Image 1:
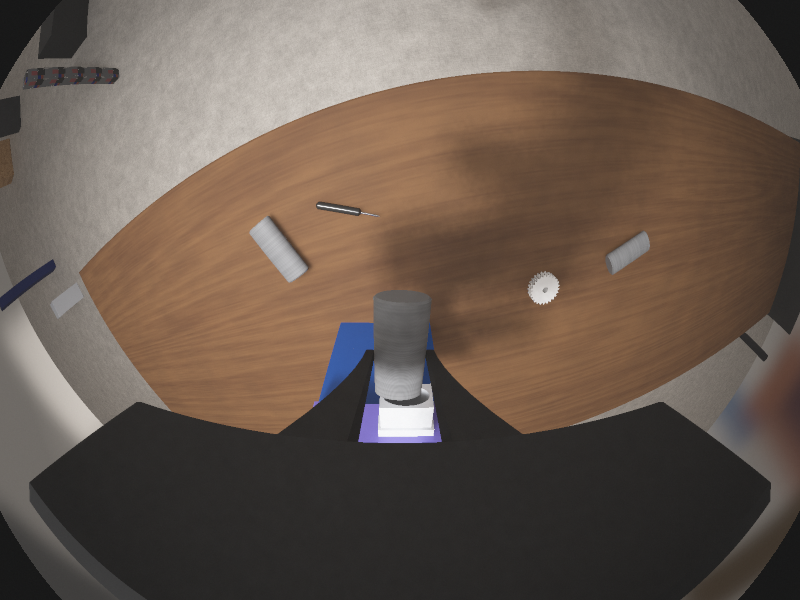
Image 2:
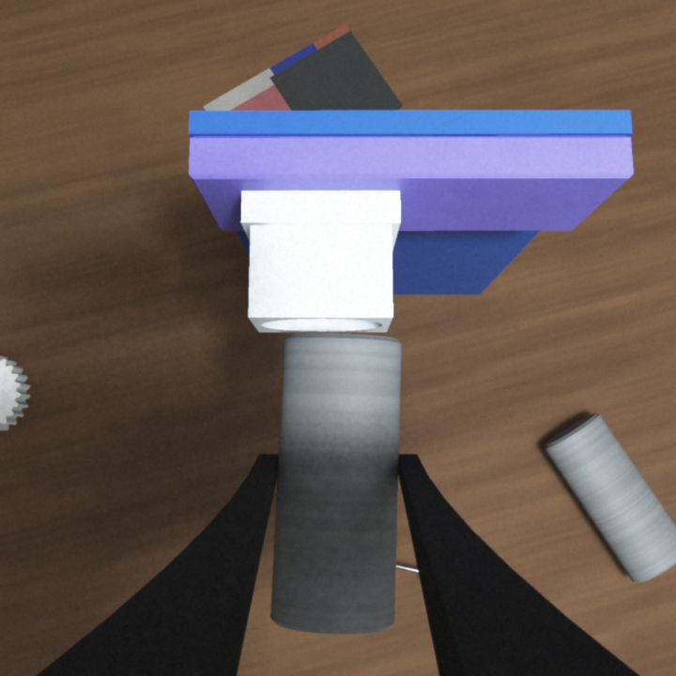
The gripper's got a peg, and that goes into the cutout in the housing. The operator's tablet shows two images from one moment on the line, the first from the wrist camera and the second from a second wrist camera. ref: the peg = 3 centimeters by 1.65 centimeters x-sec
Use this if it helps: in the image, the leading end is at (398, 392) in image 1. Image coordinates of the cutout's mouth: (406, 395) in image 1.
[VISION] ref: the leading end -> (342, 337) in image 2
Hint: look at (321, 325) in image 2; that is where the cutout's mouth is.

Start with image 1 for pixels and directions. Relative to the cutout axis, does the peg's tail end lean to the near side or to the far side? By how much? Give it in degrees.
Far side, 2°

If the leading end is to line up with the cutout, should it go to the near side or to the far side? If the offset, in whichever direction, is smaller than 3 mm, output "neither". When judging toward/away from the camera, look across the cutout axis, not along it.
neither

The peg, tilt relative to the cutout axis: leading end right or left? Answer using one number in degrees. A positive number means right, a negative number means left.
-2

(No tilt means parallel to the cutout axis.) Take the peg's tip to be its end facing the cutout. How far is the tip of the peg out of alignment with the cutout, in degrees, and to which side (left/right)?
2 degrees, left
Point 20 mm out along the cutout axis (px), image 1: (406, 374)
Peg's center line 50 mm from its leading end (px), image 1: (401, 328)
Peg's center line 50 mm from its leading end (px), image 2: (335, 539)
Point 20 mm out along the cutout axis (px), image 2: (321, 404)
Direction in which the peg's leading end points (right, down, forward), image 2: [0.04, -0.99, 0.12]
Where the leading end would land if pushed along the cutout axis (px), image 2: (342, 325)
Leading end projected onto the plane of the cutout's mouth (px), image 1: (398, 395)
